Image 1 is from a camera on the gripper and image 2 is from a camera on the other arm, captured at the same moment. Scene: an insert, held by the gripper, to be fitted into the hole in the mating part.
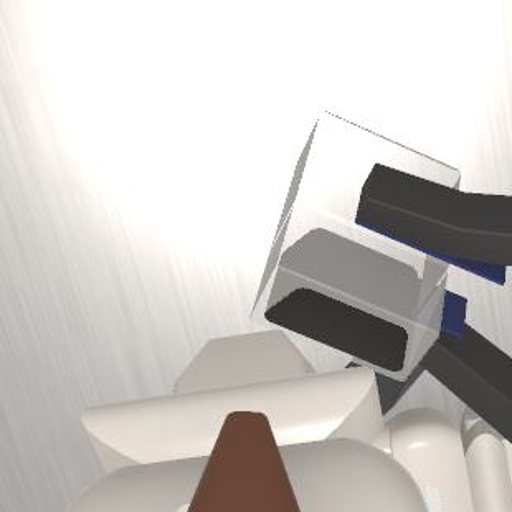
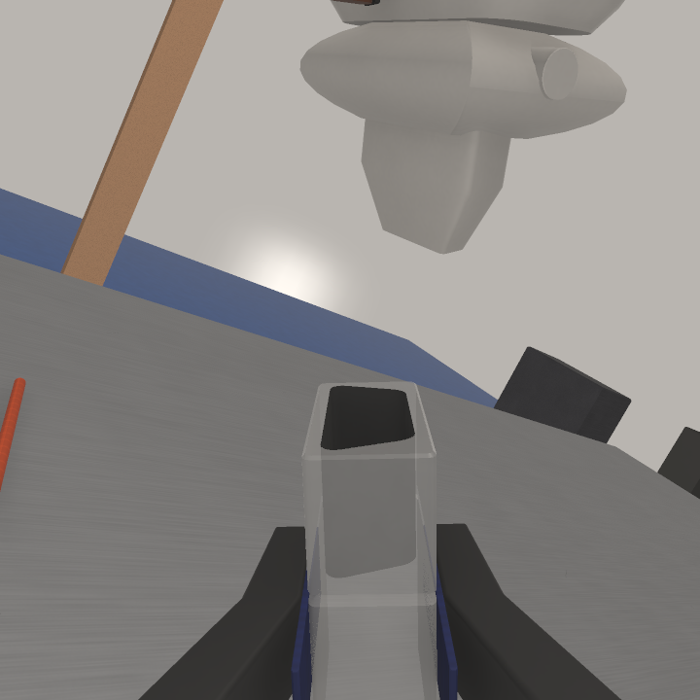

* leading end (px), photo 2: (425, 240)
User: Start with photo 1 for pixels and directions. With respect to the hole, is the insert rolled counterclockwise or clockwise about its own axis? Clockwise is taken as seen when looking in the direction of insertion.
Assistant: counterclockwise
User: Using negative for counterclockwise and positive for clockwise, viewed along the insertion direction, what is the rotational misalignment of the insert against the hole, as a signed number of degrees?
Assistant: -31.9°
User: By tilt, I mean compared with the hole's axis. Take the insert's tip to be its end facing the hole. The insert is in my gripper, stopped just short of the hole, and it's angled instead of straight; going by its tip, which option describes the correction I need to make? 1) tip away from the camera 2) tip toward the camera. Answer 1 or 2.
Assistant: 2
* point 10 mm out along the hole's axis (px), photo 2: (366, 341)
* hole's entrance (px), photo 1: (342, 327)
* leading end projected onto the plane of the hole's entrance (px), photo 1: (274, 257)
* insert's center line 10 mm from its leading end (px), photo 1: (246, 391)
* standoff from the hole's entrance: 22 mm
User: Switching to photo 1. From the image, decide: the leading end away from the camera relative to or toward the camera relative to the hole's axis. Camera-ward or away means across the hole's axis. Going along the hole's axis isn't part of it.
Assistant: toward
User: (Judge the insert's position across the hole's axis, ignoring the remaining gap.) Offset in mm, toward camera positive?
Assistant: 13 mm
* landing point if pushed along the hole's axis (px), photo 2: (425, 378)
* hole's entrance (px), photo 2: (367, 412)
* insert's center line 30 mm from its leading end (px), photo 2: (453, 28)
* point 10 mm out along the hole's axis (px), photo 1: (334, 366)
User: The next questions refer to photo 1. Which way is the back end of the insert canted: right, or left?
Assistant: It's canted right.
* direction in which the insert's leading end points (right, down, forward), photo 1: [0.01, -0.75, 0.67]
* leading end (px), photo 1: (247, 347)
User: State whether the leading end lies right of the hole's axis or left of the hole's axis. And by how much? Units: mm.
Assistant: left, 15 mm
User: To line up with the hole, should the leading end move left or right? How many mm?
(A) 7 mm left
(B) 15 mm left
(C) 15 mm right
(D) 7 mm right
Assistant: C
